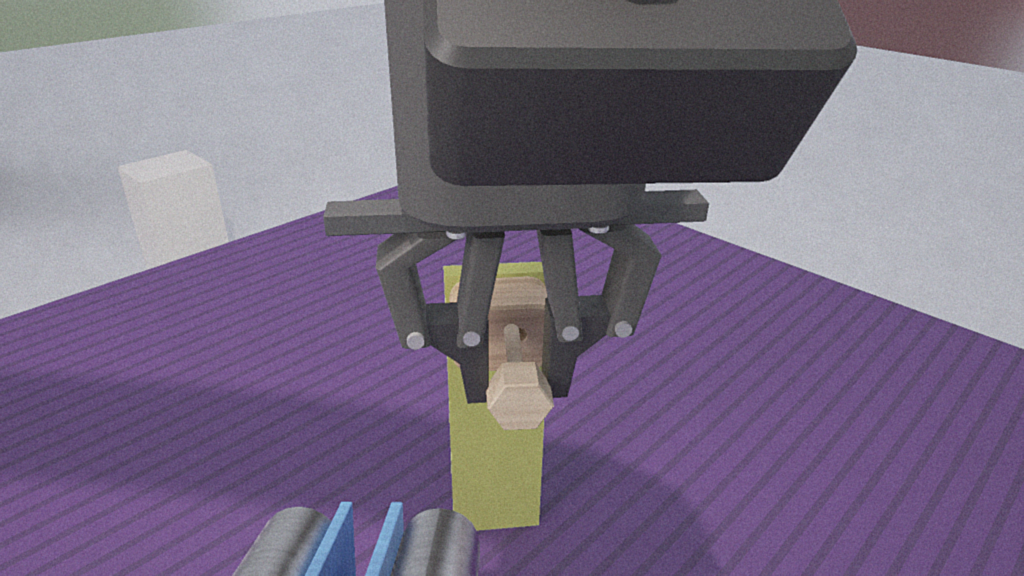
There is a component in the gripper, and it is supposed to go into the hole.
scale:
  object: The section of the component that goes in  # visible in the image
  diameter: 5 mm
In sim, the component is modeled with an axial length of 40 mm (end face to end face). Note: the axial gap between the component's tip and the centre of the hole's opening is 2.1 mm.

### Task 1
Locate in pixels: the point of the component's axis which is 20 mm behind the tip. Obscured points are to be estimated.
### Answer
[515, 366]

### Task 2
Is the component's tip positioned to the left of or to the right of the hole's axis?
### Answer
Left

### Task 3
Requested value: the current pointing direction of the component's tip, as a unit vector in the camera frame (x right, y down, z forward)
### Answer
[-0.07, -0.50, 0.86]

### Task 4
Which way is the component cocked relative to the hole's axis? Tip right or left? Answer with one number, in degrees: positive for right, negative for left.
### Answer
+3

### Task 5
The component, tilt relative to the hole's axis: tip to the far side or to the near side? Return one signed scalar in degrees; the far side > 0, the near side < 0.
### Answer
+2

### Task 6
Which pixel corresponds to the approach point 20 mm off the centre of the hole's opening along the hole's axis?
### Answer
[526, 372]

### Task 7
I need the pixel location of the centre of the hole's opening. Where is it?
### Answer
[518, 335]

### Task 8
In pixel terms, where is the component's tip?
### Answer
[511, 330]

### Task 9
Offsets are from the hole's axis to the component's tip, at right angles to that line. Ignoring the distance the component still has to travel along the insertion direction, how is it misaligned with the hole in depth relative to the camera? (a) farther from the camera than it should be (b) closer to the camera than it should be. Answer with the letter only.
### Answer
b

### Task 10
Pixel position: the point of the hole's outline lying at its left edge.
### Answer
[510, 337]
